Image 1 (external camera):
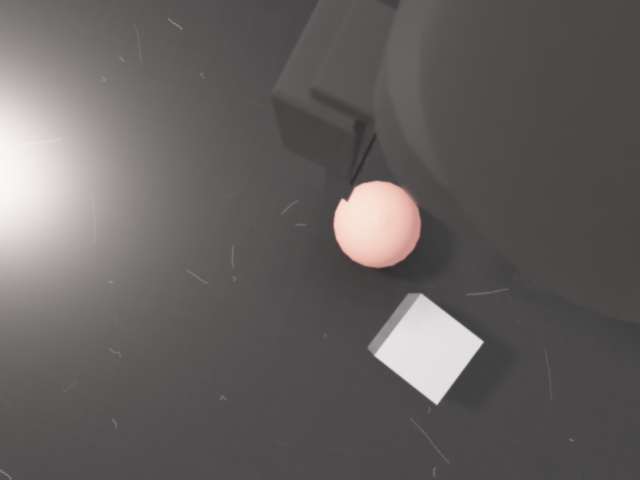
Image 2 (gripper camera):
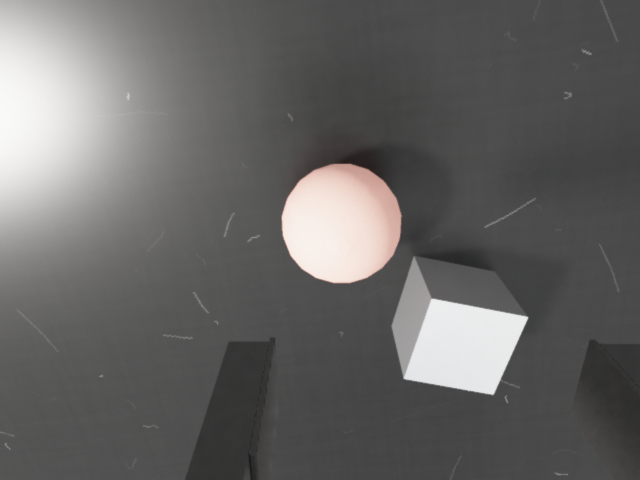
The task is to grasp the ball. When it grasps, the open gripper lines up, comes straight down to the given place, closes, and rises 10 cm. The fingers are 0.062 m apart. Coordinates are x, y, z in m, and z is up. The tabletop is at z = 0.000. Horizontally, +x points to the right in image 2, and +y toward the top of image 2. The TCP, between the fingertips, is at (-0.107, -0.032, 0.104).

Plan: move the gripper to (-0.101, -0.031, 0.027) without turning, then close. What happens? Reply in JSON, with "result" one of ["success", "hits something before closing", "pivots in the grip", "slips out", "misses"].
{"result": "hits something before closing"}

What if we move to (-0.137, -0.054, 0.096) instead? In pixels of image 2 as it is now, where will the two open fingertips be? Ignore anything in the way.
(156, 426) and (414, 428)

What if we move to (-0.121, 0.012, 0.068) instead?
(225, 125) and (484, 125)
